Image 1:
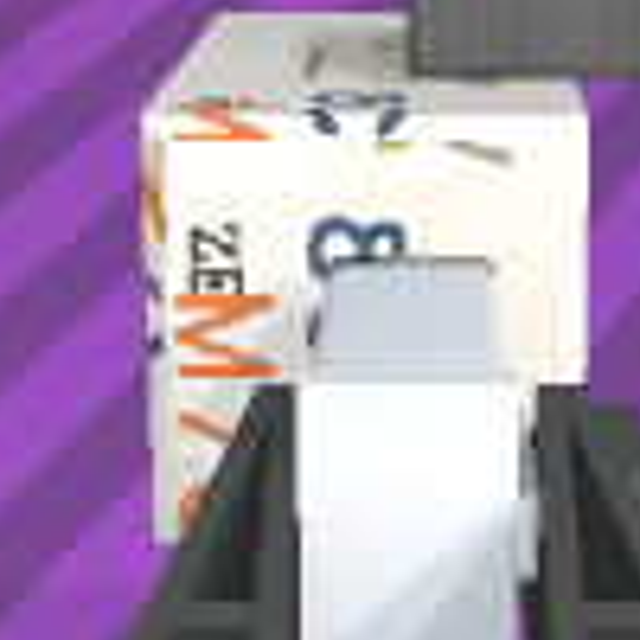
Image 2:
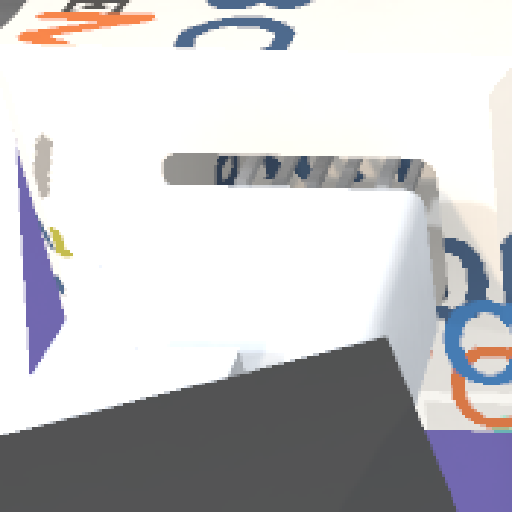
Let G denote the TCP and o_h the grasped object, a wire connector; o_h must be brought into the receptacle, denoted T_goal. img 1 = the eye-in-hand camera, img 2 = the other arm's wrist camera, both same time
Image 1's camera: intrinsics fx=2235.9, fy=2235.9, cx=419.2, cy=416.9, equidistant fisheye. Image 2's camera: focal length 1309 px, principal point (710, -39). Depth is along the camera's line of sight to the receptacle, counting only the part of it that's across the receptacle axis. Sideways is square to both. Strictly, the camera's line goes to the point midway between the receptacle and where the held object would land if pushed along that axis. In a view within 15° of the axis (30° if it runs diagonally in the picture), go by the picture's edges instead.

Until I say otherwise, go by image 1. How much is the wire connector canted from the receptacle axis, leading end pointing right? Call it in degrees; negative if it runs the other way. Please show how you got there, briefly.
Leading end at (411, 382)
20 mm back along its center line: (409, 479)
If it were straight, that would be at (409, 479)
The difference has a component of 0.7 px left
At about 17.67 px/mm, that's 0.7 / 17.67 = 0.0 mm
Its back end leans asin(0.0 / 20) = 0° that way
Answer: 0
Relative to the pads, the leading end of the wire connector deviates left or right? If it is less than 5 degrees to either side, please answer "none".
none
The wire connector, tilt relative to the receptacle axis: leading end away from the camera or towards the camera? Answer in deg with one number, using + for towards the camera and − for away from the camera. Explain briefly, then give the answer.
Leading end at (411, 382)
20 mm back along its center line: (409, 479)
If it were straight, that would be at (409, 479)
The difference has a component of 0.1 px away from the camera
At about 16.75 px/mm, that's 0.1 / 16.75 = 0.0 mm
Its back end leans asin(0.0 / 20) = 0° that way
Answer: 0
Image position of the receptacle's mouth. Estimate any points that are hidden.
(410, 371)
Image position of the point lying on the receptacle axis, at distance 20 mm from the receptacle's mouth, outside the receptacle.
(409, 465)
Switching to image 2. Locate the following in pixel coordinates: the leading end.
(297, 260)
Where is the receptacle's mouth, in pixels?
(308, 232)
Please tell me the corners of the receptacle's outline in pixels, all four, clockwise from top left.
(158, 152), (434, 158), (449, 307), (191, 300)
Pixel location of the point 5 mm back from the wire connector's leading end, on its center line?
(270, 323)
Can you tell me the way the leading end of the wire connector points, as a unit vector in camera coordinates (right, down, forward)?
[0.02, -0.48, 0.88]
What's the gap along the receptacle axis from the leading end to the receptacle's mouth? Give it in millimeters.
2.5 mm
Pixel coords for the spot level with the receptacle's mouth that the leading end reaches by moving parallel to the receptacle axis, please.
(309, 231)
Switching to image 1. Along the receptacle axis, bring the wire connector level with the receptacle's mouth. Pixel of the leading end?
(411, 371)
